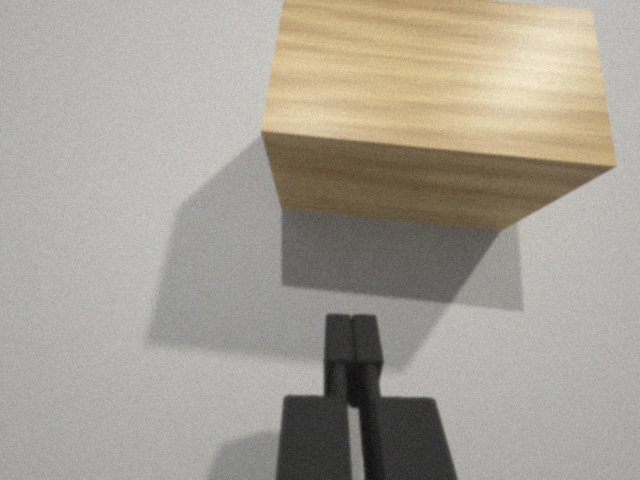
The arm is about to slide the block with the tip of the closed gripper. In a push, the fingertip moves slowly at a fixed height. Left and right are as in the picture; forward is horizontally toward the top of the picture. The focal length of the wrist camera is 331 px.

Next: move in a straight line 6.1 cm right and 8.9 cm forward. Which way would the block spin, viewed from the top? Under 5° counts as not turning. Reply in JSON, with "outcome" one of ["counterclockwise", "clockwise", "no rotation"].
{"outcome": "counterclockwise"}

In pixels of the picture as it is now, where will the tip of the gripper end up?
(502, 93)

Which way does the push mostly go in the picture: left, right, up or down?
up

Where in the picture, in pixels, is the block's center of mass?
(410, 125)

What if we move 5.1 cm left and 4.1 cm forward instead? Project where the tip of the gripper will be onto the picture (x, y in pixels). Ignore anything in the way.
(191, 211)
